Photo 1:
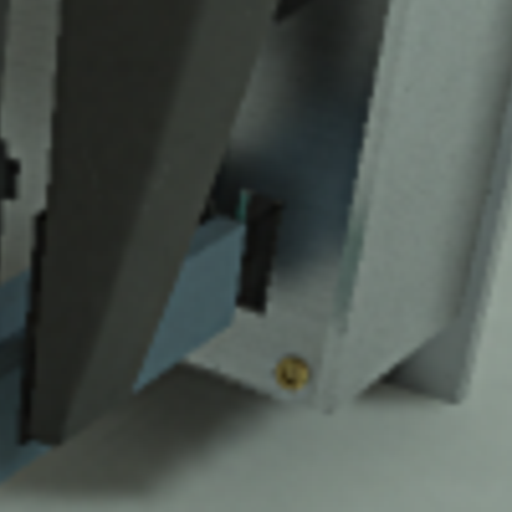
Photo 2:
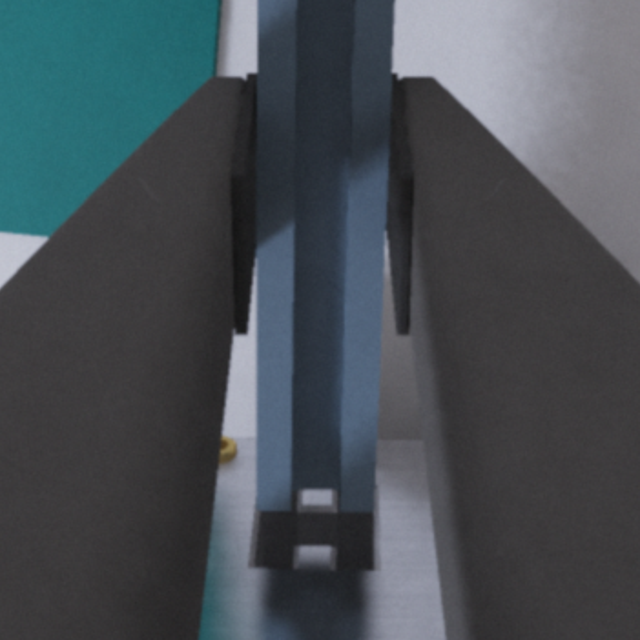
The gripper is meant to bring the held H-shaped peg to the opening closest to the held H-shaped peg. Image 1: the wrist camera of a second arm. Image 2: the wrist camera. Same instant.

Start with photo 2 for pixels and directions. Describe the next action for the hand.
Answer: It's lined up and straight, so push it straight in.
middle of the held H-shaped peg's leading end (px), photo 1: (192, 260)
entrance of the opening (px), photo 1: (220, 243)
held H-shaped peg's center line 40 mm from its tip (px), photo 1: (25, 365)
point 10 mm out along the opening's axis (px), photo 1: (184, 265)
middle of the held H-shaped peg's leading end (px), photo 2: (315, 475)
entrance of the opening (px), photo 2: (316, 524)
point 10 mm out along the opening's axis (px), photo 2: (316, 461)
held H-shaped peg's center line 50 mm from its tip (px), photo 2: (323, 106)
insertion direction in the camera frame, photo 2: [0.00, 0.92, 0.39]
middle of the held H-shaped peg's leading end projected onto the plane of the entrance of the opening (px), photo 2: (315, 525)
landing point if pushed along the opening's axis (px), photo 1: (220, 242)
